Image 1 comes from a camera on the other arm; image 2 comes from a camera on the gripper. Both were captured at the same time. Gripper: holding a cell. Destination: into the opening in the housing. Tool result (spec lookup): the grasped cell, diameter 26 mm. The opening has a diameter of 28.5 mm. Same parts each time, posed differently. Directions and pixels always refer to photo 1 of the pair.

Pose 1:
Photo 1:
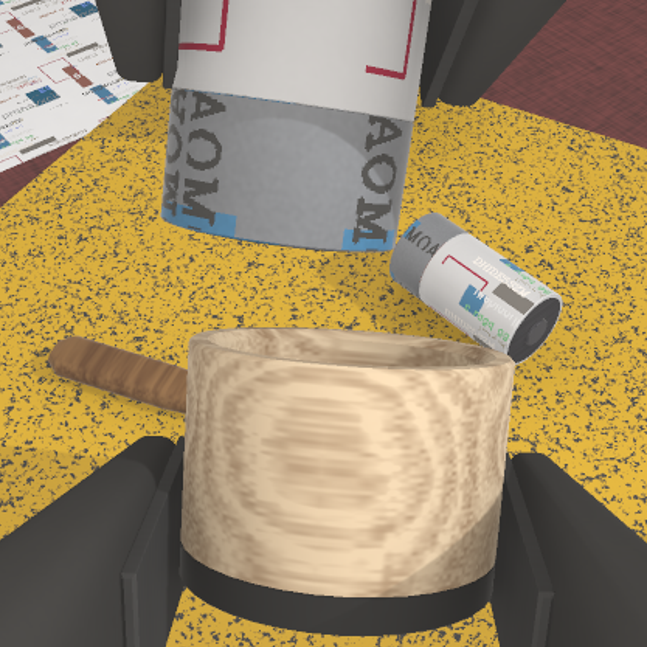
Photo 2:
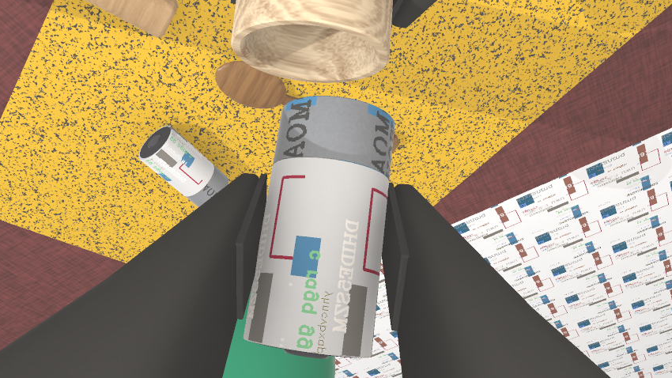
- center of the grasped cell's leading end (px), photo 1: [278, 234]
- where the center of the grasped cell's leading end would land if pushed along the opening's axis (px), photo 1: [273, 333]

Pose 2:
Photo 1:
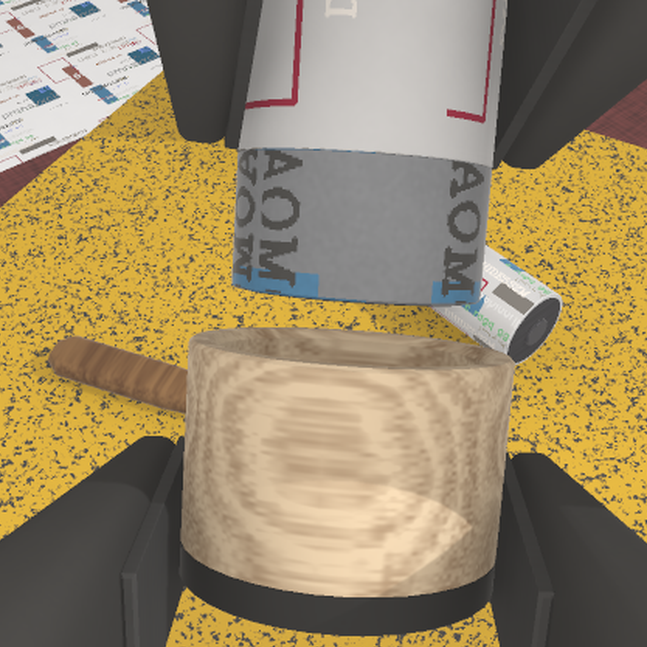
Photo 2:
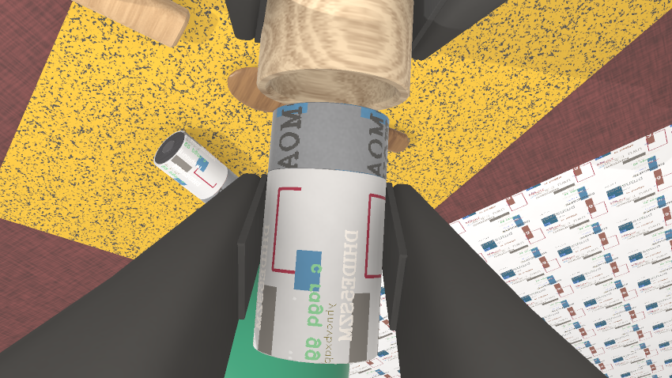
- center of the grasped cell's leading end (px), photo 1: [355, 295]
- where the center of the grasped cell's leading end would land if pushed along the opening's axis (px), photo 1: [351, 345]

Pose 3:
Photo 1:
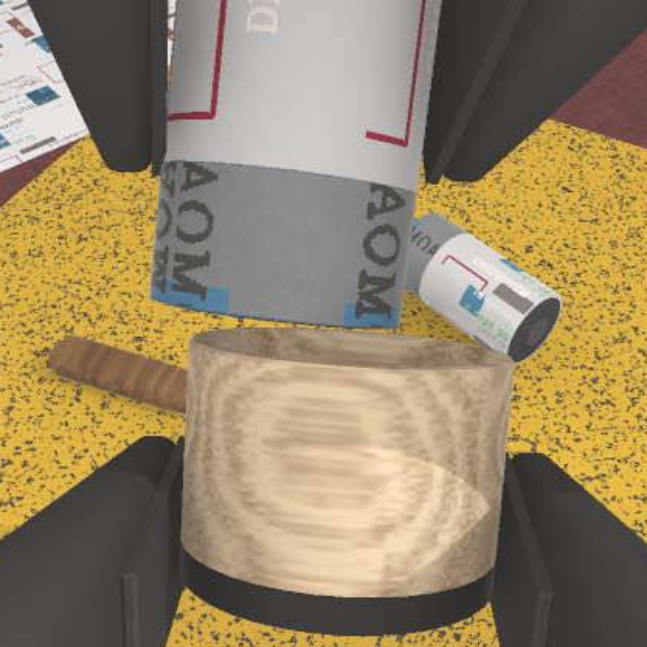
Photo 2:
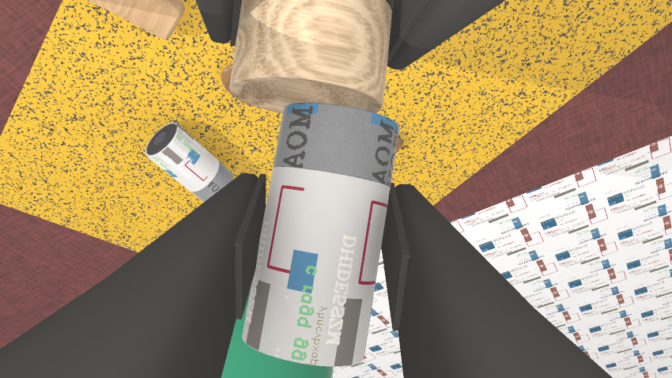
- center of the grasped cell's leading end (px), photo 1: [275, 314]
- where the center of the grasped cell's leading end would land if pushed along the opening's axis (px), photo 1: [274, 342]

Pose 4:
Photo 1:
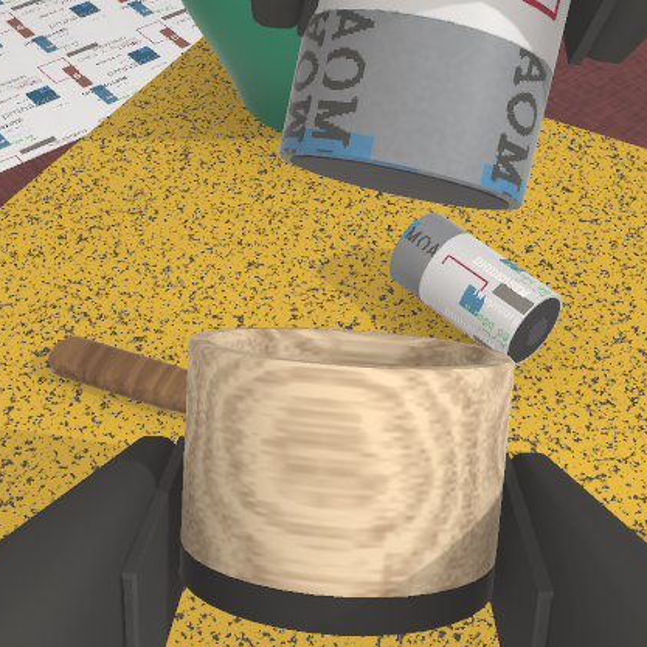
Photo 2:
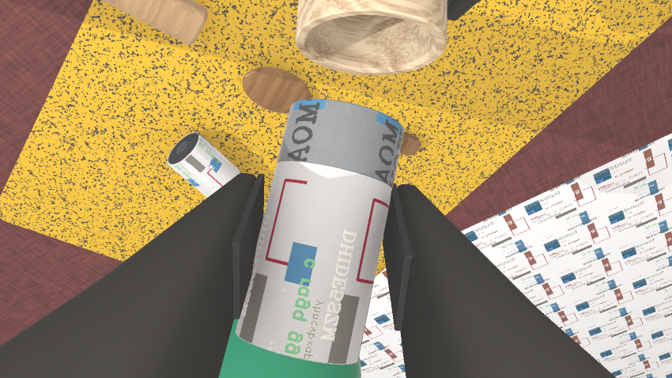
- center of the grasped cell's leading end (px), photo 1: [399, 184]
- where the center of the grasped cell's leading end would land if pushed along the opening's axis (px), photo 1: [386, 345]

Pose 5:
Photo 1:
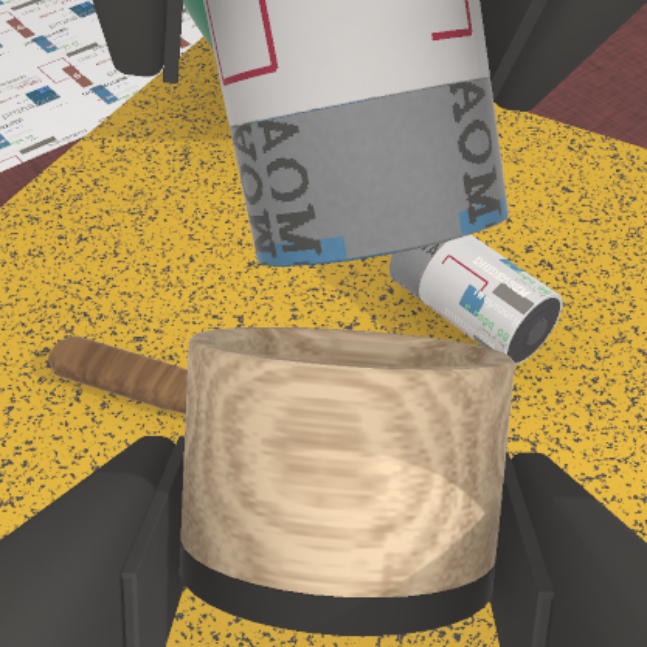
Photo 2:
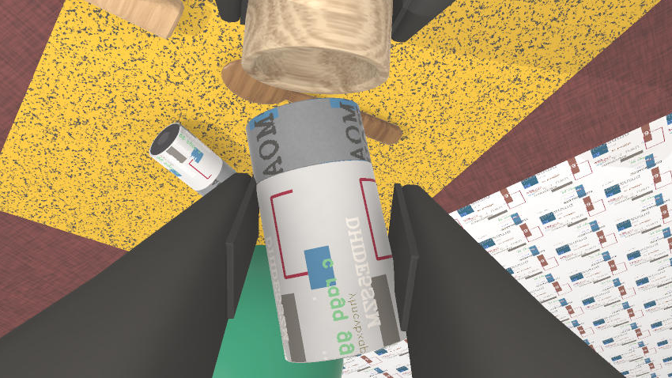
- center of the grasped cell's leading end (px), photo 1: [382, 240]
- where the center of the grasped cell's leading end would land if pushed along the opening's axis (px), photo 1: [374, 348]
